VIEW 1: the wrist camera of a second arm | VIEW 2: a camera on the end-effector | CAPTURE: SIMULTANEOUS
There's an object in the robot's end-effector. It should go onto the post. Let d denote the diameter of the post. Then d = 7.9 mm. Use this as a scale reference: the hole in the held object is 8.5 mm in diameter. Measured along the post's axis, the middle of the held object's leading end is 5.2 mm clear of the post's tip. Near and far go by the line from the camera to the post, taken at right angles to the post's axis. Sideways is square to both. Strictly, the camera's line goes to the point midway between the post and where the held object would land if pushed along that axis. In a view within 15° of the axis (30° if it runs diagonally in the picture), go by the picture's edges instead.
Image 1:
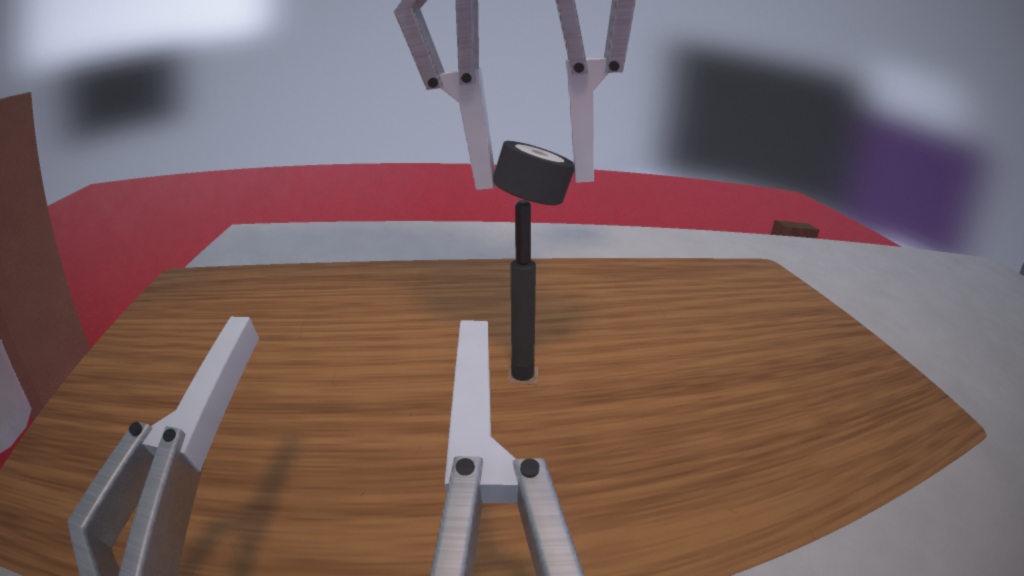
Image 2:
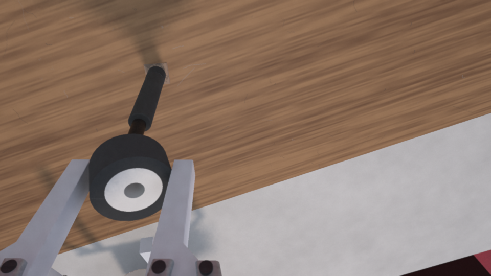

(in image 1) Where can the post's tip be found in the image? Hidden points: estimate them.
(523, 201)
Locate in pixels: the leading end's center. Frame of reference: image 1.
(527, 191)
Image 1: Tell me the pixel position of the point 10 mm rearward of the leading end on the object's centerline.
(533, 171)
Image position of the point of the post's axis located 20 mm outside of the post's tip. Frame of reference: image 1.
(522, 160)
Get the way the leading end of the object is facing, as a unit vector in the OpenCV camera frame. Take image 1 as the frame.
[-0.29, 0.85, 0.44]
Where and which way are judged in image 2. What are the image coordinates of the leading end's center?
(129, 164)
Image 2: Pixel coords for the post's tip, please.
(127, 157)
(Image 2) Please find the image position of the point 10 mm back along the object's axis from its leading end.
(132, 177)
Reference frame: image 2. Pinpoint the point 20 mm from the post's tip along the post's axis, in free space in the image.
(117, 185)
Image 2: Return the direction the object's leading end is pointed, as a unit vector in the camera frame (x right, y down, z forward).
[-0.38, -0.51, 0.77]
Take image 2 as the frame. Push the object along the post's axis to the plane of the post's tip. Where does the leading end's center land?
(132, 158)
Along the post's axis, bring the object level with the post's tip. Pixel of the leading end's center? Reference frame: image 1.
(527, 201)
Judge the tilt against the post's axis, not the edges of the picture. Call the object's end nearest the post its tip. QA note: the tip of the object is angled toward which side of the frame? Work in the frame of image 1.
Left
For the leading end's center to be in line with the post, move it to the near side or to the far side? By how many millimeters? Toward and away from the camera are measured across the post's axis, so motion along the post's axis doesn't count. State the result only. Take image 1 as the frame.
Far side, 0.4 mm
